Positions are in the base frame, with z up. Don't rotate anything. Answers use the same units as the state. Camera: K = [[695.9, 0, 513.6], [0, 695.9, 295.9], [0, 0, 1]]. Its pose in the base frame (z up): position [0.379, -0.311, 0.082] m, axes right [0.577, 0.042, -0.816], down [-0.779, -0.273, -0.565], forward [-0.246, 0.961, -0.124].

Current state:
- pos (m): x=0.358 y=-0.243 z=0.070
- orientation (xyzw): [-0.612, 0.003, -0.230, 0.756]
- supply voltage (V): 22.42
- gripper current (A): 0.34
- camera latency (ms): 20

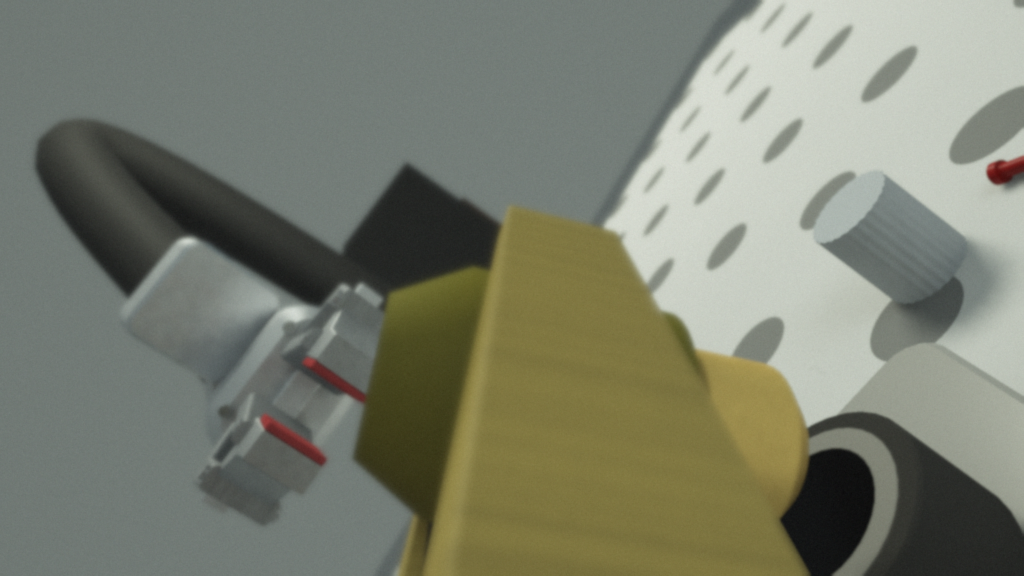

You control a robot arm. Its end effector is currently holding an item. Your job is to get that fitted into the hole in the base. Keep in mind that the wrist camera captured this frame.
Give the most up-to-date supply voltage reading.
22.42 V
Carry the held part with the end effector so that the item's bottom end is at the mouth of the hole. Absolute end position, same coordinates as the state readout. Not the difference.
x=0.353 y=-0.236 z=0.057
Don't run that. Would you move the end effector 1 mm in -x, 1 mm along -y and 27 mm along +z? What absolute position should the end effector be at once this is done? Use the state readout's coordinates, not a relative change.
x=0.357 y=-0.244 z=0.097
